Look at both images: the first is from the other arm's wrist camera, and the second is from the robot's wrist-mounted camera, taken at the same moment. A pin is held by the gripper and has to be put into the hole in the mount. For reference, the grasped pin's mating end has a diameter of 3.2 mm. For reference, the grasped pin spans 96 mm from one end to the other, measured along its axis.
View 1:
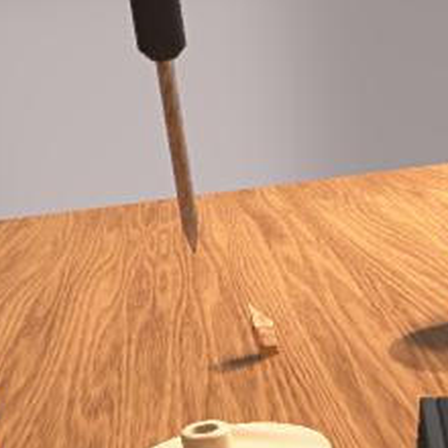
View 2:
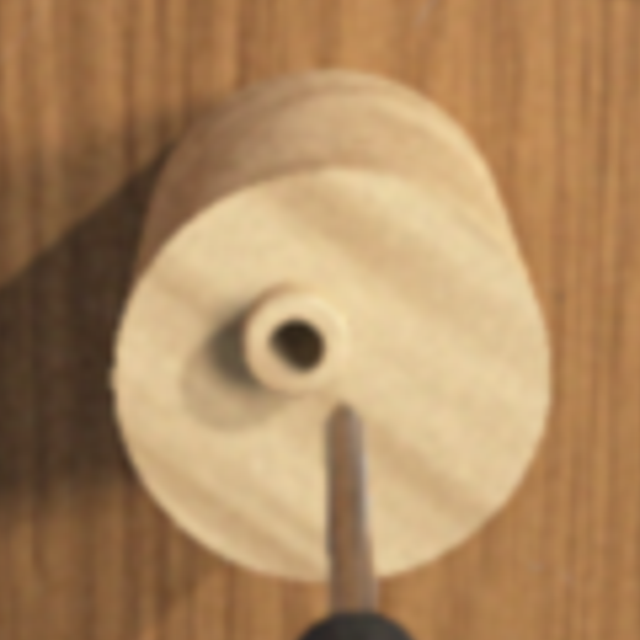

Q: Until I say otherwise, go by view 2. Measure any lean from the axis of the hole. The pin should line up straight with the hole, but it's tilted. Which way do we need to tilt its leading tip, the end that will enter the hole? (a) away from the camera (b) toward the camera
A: a
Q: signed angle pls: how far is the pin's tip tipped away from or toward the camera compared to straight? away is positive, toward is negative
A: -9.1°
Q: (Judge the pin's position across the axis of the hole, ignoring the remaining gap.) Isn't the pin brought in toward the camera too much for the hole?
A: Yes
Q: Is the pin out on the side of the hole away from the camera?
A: No
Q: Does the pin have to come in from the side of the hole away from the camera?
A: No
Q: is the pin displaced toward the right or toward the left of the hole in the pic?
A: toward the right
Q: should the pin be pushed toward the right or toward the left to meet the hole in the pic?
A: toward the left
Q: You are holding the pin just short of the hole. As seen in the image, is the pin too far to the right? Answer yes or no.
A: Yes
